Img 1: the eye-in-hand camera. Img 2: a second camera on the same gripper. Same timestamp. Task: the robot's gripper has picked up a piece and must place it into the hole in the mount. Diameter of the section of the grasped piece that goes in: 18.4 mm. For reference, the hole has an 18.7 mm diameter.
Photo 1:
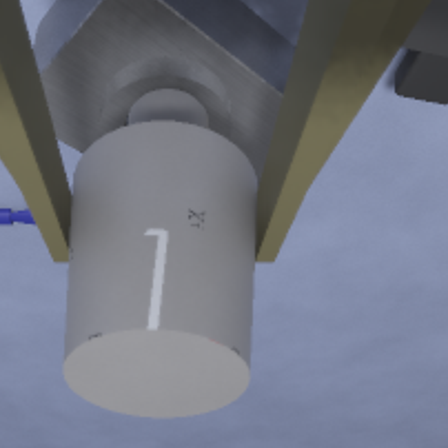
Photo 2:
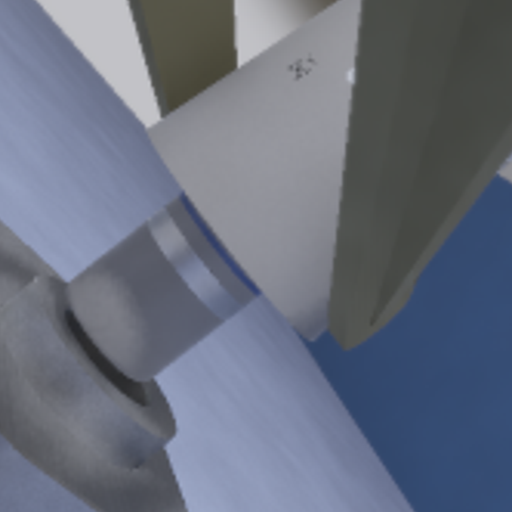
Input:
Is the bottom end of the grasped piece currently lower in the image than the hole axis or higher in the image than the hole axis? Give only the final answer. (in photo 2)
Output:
Higher
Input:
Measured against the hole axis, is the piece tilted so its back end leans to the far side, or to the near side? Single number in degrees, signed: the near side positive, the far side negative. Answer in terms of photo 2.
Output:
1
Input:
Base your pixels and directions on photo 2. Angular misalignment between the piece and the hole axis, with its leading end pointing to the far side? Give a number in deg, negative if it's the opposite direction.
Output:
1
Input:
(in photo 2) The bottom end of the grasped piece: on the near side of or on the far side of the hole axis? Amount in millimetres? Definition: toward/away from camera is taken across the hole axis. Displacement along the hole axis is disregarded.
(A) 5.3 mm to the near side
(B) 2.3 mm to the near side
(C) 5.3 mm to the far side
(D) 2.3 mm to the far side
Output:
A
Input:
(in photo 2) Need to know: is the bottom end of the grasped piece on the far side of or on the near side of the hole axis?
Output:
Near side
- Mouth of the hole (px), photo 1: (165,131)
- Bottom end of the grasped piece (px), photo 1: (168,120)
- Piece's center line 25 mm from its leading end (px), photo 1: (164,200)
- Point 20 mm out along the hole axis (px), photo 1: (165,192)
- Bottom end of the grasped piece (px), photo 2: (106,333)
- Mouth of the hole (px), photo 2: (108,355)
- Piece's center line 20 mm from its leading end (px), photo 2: (215,248)
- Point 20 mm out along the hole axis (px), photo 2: (210,270)
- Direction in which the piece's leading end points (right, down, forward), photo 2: [-0.79, 0.61, 0.05]
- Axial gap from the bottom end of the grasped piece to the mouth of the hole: 3.1 mm
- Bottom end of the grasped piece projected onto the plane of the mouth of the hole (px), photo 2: (90,347)
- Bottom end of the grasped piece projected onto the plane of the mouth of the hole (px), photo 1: (168,111)
